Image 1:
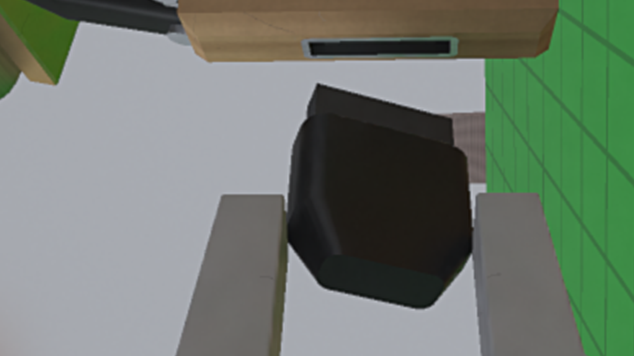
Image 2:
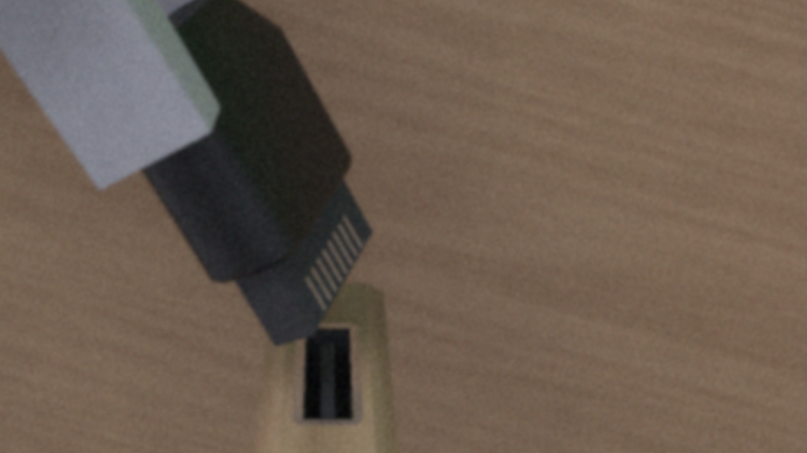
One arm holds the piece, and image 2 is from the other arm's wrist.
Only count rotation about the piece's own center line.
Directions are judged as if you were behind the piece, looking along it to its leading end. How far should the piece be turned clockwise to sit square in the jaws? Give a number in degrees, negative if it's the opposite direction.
-19.2
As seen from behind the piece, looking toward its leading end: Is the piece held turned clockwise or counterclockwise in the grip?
Clockwise
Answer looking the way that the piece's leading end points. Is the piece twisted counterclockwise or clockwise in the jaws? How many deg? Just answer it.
Clockwise, 19.2°
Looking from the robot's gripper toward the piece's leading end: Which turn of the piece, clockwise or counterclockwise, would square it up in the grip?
Counterclockwise
